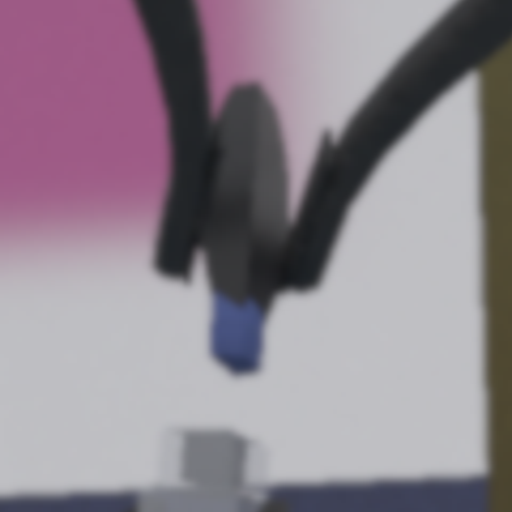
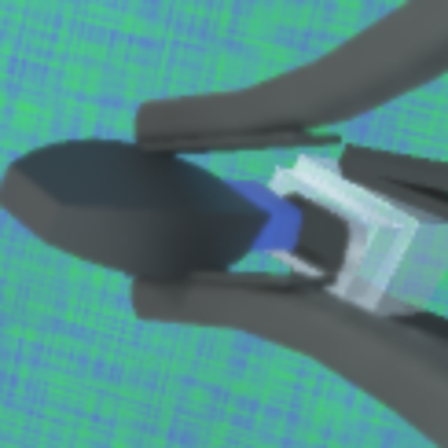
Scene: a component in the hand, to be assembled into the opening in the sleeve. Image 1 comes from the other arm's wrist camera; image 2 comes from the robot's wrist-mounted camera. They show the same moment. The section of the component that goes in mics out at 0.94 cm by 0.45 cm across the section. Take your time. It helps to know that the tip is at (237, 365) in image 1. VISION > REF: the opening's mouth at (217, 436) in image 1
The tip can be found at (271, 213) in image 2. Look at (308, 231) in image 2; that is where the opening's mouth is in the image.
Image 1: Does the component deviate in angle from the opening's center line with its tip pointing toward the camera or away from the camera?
toward

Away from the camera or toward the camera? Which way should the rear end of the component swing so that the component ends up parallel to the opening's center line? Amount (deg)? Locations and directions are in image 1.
toward, 8.2°

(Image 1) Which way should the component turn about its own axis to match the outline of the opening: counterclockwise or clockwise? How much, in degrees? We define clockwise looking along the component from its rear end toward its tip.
counterclockwise, 2.5°

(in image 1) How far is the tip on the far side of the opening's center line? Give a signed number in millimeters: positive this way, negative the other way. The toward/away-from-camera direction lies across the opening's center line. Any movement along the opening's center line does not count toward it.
0.4

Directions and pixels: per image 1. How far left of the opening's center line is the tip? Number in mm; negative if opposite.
-1.7

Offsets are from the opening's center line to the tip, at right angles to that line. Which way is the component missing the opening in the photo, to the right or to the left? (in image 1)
It's missing it to the right.
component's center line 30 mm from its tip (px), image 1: (250, 151)
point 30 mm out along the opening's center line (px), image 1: (239, 202)
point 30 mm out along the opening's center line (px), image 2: (177, 223)
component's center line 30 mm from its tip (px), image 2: (89, 205)
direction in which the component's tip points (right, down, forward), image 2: [0.67, -0.01, 0.74]
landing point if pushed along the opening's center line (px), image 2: (307, 216)
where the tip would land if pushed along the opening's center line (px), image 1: (231, 437)

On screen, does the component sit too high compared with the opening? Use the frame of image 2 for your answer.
Yes
